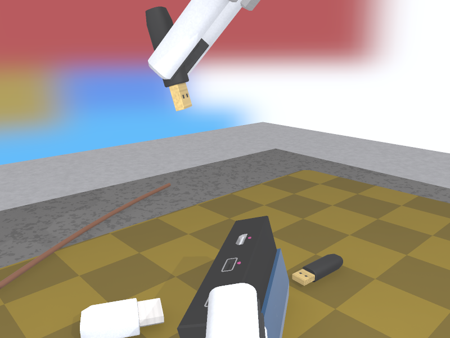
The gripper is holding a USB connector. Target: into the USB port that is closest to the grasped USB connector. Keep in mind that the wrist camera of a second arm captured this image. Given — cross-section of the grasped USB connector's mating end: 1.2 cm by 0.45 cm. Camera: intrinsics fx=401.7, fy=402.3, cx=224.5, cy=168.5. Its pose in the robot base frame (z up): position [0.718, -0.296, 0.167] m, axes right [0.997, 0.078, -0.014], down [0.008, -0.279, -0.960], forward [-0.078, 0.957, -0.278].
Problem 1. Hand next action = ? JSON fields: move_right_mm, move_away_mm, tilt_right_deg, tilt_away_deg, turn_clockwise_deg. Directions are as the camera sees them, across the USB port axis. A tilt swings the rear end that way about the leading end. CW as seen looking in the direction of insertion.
{"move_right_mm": 0.0, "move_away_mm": 0.0, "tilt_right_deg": 0, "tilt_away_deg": 0, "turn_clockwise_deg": 0}
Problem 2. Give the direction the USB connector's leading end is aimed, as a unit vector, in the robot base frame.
[0.25, -0.04, -0.97]
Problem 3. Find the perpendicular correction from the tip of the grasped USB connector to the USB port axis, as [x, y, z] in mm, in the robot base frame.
[0.0, 0.0, 0.0]
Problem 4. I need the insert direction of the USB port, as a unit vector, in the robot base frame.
[0.25, -0.04, -0.97]
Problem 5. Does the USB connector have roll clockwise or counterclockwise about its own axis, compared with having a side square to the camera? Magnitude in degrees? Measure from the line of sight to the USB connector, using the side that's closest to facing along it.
clockwise, 21°
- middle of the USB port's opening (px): x=229, y=264
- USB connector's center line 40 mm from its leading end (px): x=160, y=25
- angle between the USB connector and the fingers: 56°
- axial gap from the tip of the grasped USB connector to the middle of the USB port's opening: 85 mm
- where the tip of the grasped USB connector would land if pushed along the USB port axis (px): x=229, y=264
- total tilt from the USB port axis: 0°
